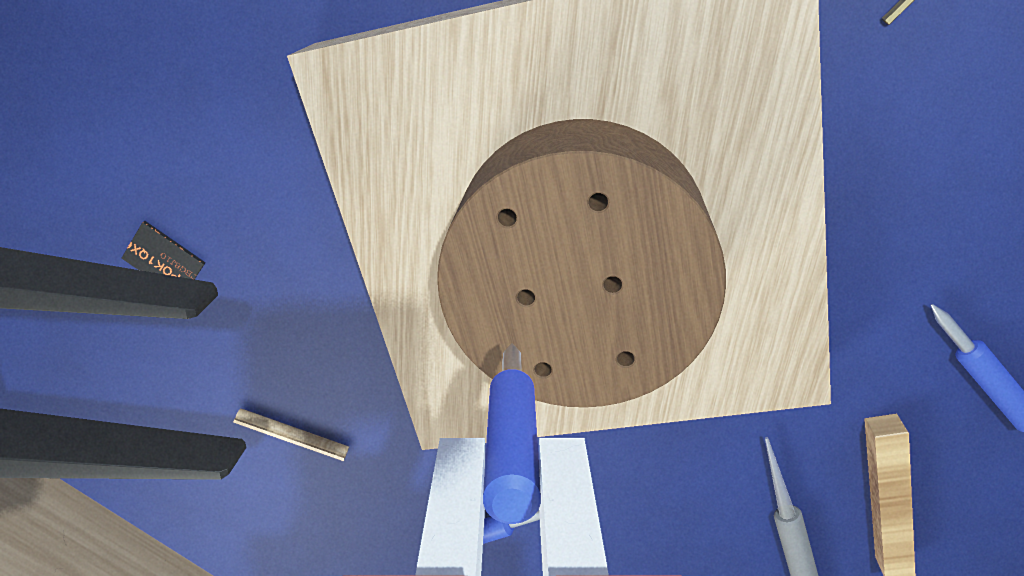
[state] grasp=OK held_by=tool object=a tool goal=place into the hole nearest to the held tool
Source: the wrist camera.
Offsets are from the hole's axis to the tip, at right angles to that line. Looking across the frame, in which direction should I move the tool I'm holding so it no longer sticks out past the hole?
To the right.
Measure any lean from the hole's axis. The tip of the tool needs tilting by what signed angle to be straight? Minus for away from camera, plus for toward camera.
+8°
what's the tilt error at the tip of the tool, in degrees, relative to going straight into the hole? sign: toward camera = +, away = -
-8°
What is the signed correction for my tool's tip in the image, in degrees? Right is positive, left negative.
4°
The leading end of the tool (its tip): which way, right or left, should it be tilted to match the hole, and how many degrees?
Right, 4°
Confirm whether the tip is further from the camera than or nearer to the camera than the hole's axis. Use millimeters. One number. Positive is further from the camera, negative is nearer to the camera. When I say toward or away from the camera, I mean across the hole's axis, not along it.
3.0
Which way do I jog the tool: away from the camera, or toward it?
toward
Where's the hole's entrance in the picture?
(526, 298)
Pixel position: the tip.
(512, 344)
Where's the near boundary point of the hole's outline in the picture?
(527, 290)
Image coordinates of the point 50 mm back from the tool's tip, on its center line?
(512, 426)
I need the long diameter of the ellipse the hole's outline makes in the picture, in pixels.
18 px
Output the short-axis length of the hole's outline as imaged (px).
16 px
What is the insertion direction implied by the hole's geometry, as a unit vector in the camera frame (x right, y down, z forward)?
[0.10, -0.46, 0.88]
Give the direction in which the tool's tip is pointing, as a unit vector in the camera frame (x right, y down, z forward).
[0.00, -0.33, 0.94]
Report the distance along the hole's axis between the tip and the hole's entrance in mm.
26.0 mm
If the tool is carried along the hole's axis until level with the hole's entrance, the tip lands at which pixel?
(519, 304)
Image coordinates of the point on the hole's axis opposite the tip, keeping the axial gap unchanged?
(519, 337)
